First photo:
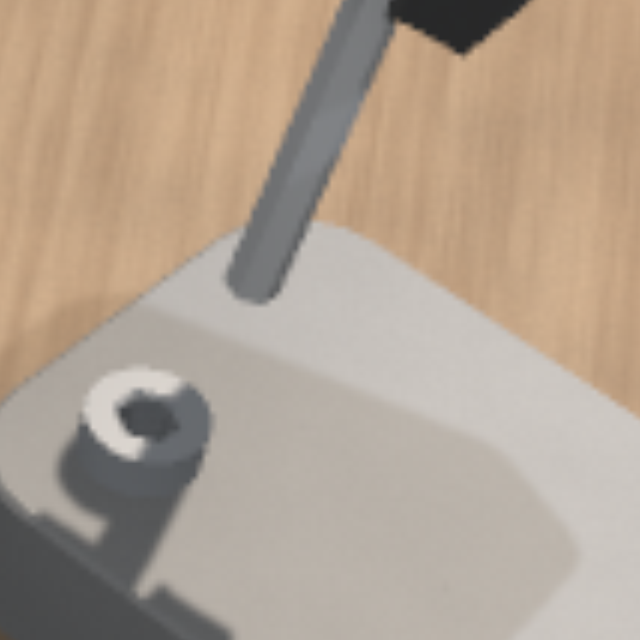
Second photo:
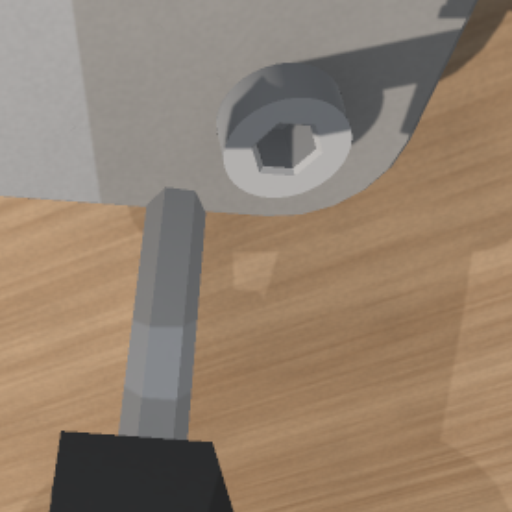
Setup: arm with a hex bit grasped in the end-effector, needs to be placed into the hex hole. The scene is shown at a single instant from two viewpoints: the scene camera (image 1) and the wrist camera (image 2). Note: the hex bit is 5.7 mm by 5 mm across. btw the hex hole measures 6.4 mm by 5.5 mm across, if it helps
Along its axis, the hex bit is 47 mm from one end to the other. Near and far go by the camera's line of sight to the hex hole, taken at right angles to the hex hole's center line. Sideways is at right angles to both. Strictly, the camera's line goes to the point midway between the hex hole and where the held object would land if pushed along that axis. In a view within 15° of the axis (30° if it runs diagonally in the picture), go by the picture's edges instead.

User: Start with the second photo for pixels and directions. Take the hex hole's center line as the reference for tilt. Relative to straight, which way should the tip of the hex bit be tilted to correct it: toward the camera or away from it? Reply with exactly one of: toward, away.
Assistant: toward
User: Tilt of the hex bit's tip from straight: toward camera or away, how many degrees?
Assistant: Away, 5°
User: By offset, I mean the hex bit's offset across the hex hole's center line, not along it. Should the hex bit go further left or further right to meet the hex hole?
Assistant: right
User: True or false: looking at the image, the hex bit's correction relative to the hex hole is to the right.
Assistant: True
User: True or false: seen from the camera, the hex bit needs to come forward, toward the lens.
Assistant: False
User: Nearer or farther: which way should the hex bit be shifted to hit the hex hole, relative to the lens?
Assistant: Farther
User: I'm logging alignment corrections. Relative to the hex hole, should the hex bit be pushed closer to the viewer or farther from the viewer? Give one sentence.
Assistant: It should be pushed farther from the viewer.
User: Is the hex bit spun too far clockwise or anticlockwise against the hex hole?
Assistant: anticlockwise
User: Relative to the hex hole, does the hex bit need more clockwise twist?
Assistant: Yes.
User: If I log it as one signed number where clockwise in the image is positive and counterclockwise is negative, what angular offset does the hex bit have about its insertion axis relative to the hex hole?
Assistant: -5°
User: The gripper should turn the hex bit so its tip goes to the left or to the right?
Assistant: So the tip goes to the left.
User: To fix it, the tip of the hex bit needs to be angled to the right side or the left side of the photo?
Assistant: It needs to be angled to the left side.
